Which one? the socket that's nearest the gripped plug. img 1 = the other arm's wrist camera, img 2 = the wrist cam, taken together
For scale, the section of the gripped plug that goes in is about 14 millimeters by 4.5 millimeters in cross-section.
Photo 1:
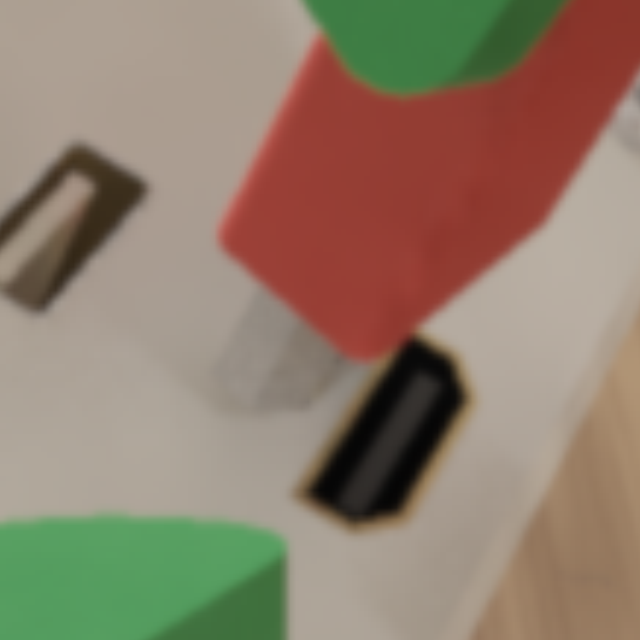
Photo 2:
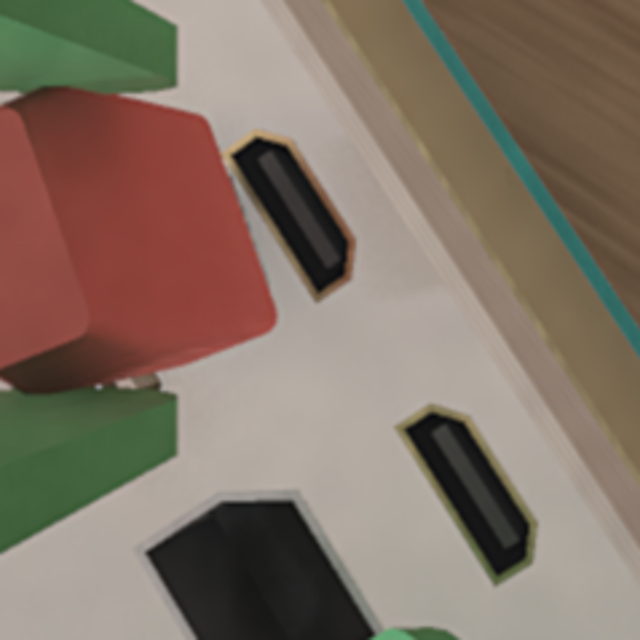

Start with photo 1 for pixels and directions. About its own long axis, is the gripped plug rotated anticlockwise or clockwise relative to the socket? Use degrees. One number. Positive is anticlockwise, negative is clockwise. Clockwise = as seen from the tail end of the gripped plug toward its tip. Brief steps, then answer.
Across its tip, its midline runs from (291, 315) to (354, 369)
Matched to the socket, that would run from (286, 320) to (359, 364)
So it's rolled about 13° clockwise
So: -13

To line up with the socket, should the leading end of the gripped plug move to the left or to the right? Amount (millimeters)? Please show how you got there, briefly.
Tip at (323, 342), socket at (396, 432)
Gap along the axis ≈ 2.2 mm
Pushed straight in, it lands at (308, 368)
Its miss has a component of 108.9 px to the left
Scale that way ≈ 18.8 px/mm
Offset = 108.9 / 18.8 = 5.8 mm
So: 5.8 mm right

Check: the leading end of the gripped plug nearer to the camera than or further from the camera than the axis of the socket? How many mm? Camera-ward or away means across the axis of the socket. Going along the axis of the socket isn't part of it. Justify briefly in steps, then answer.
Photo 1: tip at (323, 342), socket at (396, 432)
Photo 2: tip at (228, 240), socket at (295, 208)
Let g be the gap along the axis, d the offset away from photo 1's camera, and s the offset to the right in photo 1
s ≈ -5.8 mm
In photo 1 it looks 2.0 mm out along the axis: 0.7 g + 0.71 d + 0.02 s = 2.0
In photo 2 it looks 3.1 mm across the axis (down is positive): -0.77 d - 0.64 s = 3.1
Solving: g = 2.2 mm, d = 0.8 mm
So: 0.8 mm further

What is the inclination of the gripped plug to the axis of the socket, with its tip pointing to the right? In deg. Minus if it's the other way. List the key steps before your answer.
Tip at (323, 342)
10 mm back along its center line: (394, 218)
If it were straight, that would be at (394, 218)
The difference has a component of 0.0 px to the left
At about 19.9 px/mm, that's 0.0 / 19.9 = 0.0 mm
Its tail end leans asin(0.0 / 10) = 0° that way
So: 0

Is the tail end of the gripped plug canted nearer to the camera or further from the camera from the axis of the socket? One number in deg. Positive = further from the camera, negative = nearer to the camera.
0
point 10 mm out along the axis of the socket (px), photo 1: (470, 313)
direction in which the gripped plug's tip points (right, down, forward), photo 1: [-0.44, 0.69, 0.58]
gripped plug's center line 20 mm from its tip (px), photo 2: (127, 240)
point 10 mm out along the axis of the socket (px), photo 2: (256, 205)
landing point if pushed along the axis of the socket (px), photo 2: (238, 240)

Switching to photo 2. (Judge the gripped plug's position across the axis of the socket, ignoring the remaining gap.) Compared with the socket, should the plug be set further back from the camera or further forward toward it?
Further forward
